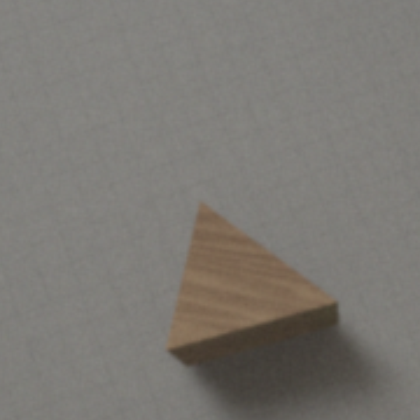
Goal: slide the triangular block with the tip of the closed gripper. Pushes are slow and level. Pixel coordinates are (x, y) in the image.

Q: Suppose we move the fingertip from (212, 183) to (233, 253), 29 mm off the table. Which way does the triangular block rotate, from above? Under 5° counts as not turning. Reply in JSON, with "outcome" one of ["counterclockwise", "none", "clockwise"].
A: {"outcome": "counterclockwise"}
